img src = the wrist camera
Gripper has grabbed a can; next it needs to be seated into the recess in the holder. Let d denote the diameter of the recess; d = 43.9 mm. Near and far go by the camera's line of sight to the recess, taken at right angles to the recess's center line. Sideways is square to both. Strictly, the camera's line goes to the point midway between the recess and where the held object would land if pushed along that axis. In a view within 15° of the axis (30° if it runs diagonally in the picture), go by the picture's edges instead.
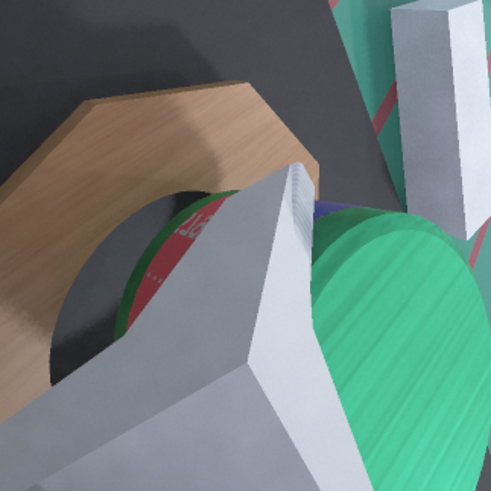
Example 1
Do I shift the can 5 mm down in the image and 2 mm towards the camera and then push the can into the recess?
No. Tilt the can's rear end 16° away from the camera, pivoting on its leading end. Then make that move, and push it straight in.
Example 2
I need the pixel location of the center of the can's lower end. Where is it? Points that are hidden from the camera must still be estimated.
(220, 300)
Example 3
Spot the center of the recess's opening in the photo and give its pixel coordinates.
(164, 301)
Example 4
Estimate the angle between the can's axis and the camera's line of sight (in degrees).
29°
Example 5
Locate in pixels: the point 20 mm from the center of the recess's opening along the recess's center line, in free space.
(219, 342)
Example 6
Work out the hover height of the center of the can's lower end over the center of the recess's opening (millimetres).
12 mm
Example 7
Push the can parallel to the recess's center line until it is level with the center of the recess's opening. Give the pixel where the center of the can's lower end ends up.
(187, 278)
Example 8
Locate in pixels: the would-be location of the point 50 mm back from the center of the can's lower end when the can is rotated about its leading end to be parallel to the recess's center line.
(421, 433)
